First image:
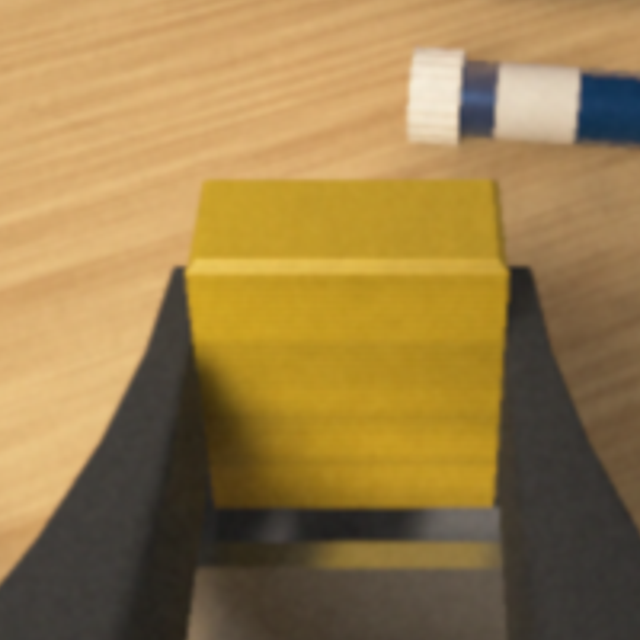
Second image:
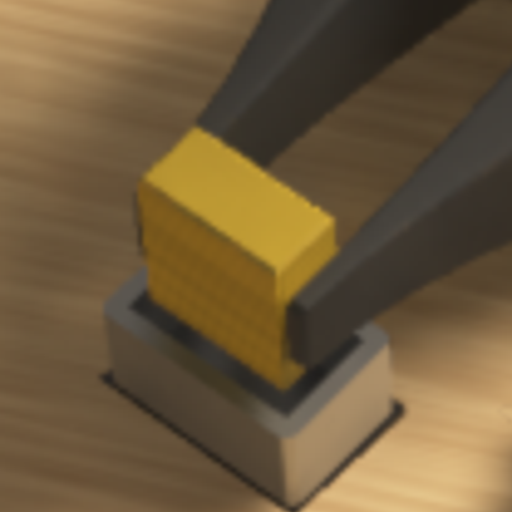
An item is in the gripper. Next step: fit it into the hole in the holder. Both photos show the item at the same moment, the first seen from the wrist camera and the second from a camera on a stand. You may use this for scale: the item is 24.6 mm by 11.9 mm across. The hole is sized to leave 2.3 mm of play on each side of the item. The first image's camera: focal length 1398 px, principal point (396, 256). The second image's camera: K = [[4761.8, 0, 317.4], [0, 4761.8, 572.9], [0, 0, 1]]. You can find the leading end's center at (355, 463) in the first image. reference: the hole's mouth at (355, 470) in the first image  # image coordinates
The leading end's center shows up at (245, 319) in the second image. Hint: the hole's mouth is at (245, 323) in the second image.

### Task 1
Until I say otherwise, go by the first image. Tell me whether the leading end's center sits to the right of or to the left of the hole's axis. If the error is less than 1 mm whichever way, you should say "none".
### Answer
none
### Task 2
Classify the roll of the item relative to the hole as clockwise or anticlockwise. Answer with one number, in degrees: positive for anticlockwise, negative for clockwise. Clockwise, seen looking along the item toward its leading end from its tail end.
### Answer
0
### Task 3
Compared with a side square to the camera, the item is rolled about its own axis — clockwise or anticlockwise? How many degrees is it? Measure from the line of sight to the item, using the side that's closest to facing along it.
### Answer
2° clockwise
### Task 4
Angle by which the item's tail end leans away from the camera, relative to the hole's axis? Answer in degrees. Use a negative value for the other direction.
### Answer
0
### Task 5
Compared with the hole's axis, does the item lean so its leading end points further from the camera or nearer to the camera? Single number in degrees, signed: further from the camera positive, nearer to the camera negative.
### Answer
0
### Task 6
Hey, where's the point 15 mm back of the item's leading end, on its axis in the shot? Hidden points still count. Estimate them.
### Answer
(352, 342)
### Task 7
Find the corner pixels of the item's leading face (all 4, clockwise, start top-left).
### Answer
(235, 421), (478, 421), (483, 506), (224, 506)
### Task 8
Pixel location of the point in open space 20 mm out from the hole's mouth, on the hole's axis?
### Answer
(351, 307)
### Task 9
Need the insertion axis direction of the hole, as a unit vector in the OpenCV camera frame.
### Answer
[0.00, 0.78, 0.63]
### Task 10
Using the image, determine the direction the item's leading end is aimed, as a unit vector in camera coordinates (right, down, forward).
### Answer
[0.00, 0.78, 0.63]
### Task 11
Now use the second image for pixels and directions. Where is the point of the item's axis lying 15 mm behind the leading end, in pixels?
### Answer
(240, 256)
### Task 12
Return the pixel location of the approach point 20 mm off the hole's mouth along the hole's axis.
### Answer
(238, 238)
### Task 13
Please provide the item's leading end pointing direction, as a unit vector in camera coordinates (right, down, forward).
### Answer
[0.04, 0.52, 0.85]
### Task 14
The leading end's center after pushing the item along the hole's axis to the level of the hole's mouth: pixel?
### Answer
(245, 323)
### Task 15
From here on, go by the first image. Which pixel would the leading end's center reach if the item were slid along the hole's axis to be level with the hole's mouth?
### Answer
(355, 470)
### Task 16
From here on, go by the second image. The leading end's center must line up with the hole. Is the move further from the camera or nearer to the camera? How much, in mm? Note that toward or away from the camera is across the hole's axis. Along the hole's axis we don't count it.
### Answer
0 mm
